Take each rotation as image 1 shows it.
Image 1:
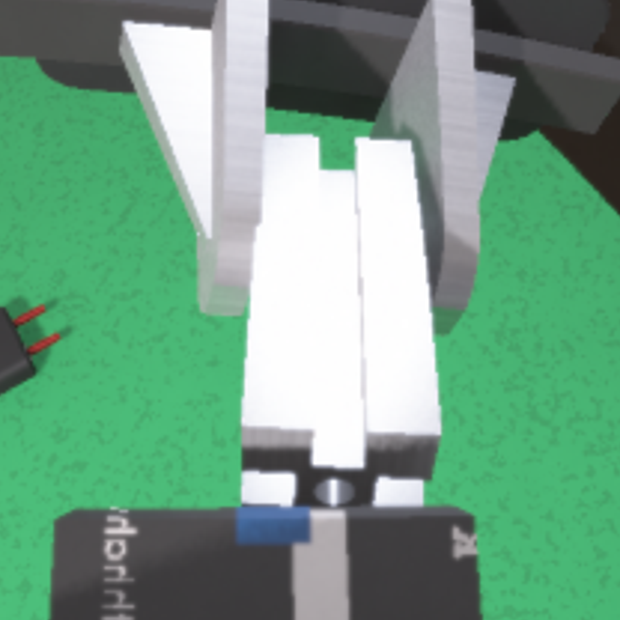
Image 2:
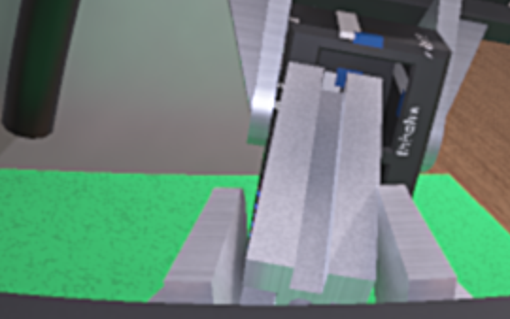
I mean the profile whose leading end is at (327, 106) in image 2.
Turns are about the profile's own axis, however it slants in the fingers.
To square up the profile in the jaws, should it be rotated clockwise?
Yes
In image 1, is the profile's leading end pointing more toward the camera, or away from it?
Toward
